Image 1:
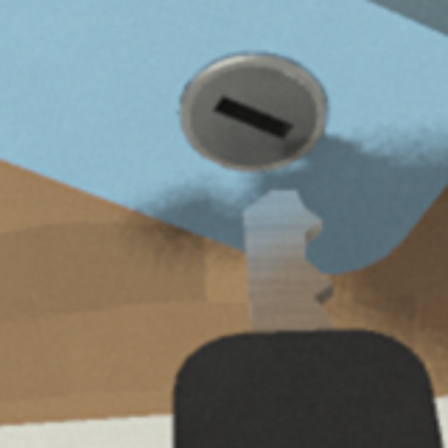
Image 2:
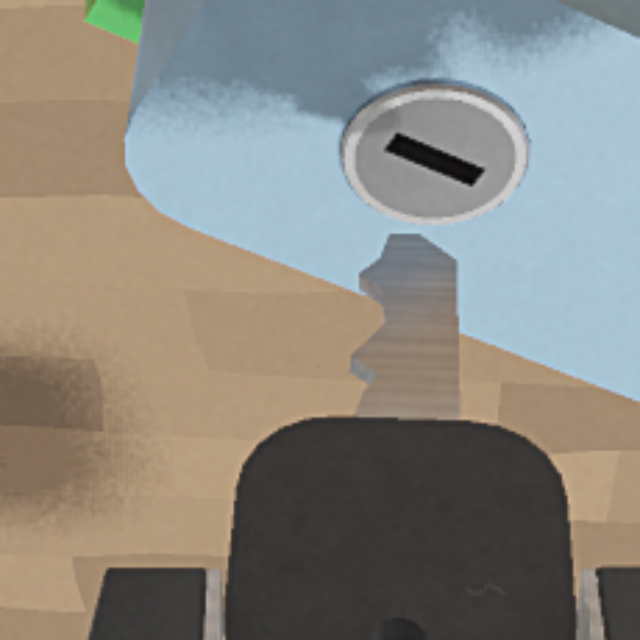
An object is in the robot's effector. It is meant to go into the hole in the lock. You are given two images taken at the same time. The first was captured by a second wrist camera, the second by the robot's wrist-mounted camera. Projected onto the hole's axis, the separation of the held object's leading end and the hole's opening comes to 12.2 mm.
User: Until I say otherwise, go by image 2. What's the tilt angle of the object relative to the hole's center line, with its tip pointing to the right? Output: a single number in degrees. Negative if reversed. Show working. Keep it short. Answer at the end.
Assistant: Tip at (404, 242)
30 mm back along its center line: (400, 530)
If it were straight, that would be at (413, 534)
The difference has a component of 12.5 px to the left
At about 13.6 px/mm, that's 12.5 / 13.6 = 0.9 mm
Its tail end leans asin(0.9 / 30) = 2° that way, so its tip points to the right
Answer: +2
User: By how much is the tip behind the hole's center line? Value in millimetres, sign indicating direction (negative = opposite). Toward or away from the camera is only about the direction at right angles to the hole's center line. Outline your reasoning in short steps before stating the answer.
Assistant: Image 2: tip at (404, 242), hole at (435, 159)
Image 1: tip at (283, 197), hole at (253, 117)
Let g be the gap along the axis, d the offset away from image 2's camera, and s the offset to the right in image 2
s ≈ -3.0 mm
In image 2 it looks 7.0 mm out along the axis: 0.68 g + 0.74 d + 0.01 s = 7.0
In image 1 it looks 8.8 mm out along the axis: 0.63 g - 0.78 d + 0.03 s = 8.8
Solving: g = 12.1 mm, d = -1.6 mm
Answer: -1.6
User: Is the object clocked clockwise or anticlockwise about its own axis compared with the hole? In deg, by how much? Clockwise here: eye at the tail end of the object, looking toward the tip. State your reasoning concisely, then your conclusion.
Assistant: Across its tip, its midline runs from (389, 241) to (420, 242)
Matched to the hole, that would run from (391, 236) to (418, 248)
So it's rolled about 28° anticlockwise
Answer: 28 degrees anticlockwise
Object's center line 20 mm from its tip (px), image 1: (296, 335)
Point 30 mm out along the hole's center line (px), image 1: (258, 307)
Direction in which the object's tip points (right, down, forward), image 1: [-0.05, -0.56, 0.83]
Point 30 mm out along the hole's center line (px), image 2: (448, 417)
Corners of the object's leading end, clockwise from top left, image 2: (389, 233), (420, 234), (419, 251), (388, 250)
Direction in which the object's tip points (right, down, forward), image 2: [0.04, -0.58, 0.82]
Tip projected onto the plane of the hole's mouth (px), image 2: (401, 147)
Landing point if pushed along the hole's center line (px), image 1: (279, 127)
